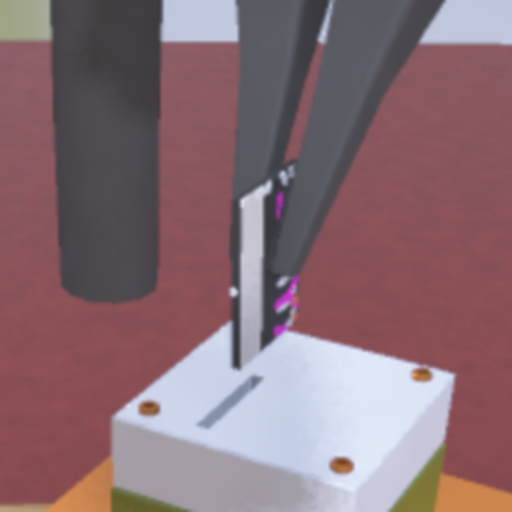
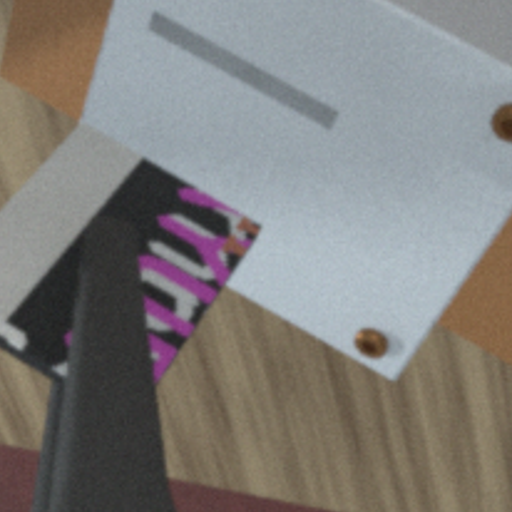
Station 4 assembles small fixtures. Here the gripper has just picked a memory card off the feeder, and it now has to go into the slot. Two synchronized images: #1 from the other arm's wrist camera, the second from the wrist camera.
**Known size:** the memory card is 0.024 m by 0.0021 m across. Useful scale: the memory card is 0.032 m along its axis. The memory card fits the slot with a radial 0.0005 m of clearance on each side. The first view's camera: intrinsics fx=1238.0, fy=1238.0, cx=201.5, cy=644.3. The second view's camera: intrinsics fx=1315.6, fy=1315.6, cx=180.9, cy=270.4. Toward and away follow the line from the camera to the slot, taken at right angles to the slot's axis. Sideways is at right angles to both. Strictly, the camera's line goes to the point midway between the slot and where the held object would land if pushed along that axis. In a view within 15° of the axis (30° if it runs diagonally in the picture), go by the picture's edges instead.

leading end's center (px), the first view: (264, 344)
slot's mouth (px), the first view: (231, 401)
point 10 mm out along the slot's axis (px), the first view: (233, 356)
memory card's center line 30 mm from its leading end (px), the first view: (267, 189)
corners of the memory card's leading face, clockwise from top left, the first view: (230, 368), (287, 320), (296, 322), (240, 371)
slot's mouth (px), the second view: (242, 70)
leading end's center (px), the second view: (170, 178)
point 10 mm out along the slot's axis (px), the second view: (205, 117)
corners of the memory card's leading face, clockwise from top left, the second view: (83, 120), (263, 225), (257, 237), (79, 133)
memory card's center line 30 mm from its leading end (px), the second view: (36, 346)
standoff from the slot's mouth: 14.4 mm
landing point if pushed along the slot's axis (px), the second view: (222, 109)
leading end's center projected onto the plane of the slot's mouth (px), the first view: (260, 410)

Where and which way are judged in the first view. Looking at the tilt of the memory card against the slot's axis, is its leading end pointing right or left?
right

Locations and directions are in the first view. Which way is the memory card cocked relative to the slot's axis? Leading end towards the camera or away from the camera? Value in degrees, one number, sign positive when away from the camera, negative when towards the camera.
0

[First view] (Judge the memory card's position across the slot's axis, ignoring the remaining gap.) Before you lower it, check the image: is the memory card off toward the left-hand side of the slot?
No

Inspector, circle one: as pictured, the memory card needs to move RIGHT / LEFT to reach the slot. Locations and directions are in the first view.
Left

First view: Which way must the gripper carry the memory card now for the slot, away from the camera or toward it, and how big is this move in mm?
Away from the camera, 3.4 mm.

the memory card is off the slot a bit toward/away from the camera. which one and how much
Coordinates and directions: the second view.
away, 6.9 mm
